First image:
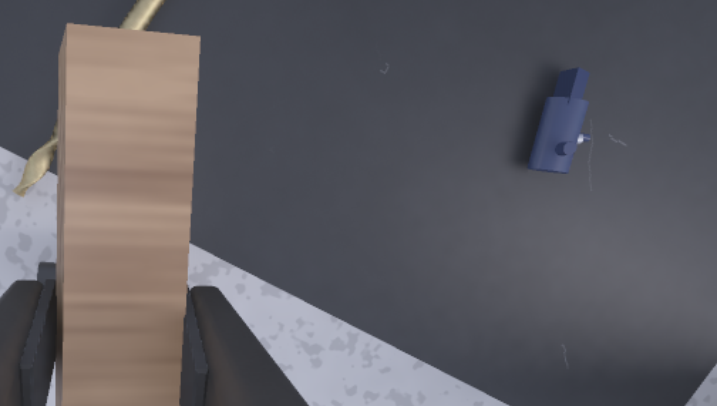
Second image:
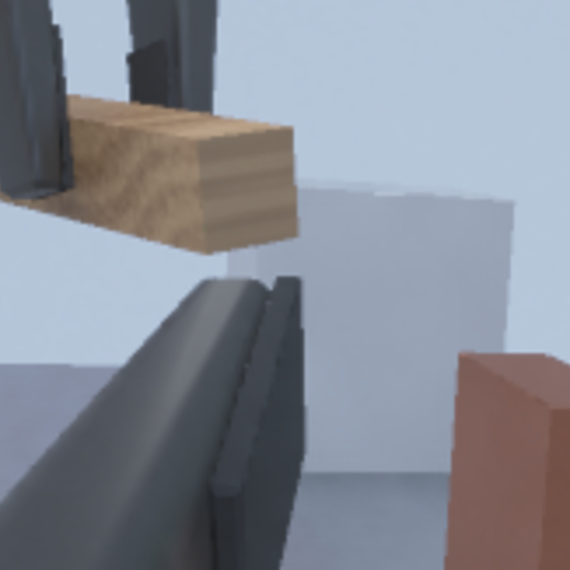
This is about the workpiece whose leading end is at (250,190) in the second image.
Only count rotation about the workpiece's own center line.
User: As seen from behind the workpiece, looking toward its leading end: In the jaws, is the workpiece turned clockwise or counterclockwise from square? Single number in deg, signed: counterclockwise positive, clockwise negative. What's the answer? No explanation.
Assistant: -9
